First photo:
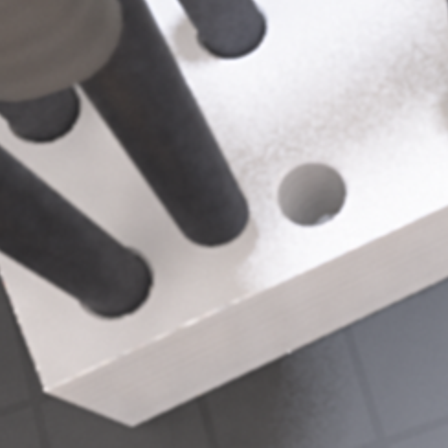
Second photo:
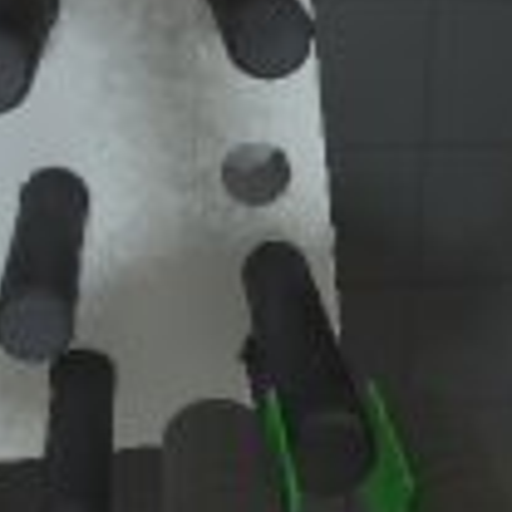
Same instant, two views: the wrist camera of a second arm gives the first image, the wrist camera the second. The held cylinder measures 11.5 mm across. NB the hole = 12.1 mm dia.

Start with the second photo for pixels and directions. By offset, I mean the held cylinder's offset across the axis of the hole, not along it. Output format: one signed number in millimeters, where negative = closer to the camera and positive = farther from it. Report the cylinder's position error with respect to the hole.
15.1
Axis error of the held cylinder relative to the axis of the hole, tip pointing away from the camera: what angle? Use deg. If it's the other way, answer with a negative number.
6
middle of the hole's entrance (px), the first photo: (310, 192)
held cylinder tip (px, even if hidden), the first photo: (215, 217)
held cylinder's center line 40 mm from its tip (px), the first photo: (122, 63)
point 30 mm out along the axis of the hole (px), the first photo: (254, 98)
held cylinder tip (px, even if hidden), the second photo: (274, 270)
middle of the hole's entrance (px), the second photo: (256, 175)
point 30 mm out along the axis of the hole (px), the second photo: (277, 240)
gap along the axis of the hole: 7.1 mm
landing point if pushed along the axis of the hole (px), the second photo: (270, 254)
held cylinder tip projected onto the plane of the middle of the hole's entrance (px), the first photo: (230, 234)
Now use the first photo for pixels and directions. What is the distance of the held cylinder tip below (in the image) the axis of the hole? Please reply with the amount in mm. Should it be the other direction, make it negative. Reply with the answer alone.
7.6
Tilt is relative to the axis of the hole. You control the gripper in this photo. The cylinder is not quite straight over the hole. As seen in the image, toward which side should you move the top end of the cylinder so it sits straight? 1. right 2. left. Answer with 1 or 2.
2
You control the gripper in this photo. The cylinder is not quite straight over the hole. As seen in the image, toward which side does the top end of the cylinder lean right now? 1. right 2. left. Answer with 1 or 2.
1
